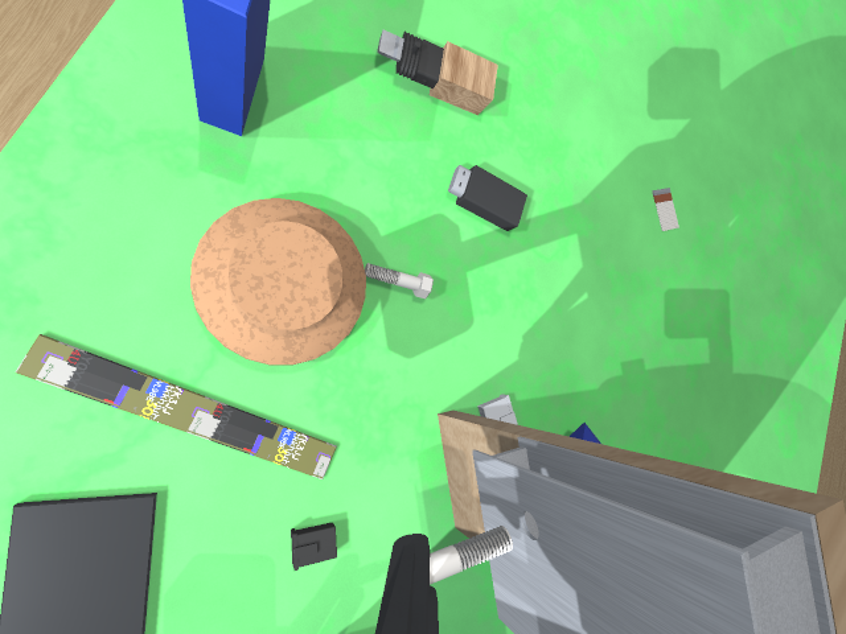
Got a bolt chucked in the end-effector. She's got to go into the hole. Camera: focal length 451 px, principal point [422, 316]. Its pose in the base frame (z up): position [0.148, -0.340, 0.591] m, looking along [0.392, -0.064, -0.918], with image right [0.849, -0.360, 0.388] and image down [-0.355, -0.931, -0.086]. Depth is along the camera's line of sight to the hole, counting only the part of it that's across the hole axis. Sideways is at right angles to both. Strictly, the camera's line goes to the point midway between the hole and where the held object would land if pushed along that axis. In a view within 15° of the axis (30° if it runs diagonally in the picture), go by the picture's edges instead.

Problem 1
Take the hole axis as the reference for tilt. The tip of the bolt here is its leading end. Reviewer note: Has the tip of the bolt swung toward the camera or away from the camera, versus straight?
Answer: The tip has swung 3° toward the camera.

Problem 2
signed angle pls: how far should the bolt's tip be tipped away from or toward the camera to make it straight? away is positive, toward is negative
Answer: +3°

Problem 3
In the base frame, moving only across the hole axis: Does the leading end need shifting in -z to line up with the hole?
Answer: no

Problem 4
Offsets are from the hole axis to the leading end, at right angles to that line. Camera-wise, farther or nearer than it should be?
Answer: Farther

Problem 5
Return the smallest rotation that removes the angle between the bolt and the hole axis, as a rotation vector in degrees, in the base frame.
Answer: [1, 3, -2]

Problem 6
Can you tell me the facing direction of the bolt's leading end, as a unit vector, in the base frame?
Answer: [0.98, -0.19, 0.05]

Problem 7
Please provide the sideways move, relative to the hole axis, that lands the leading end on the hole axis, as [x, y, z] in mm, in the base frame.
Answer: [0.7, 2.8, 3.3]
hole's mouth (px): [529, 525]
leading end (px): [506, 537]
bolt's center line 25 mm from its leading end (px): [436, 566]
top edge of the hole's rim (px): [523, 511]
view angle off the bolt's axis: 67°
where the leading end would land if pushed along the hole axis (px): [524, 530]
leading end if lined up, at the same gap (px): [510, 532]
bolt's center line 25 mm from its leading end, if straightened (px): [437, 564]
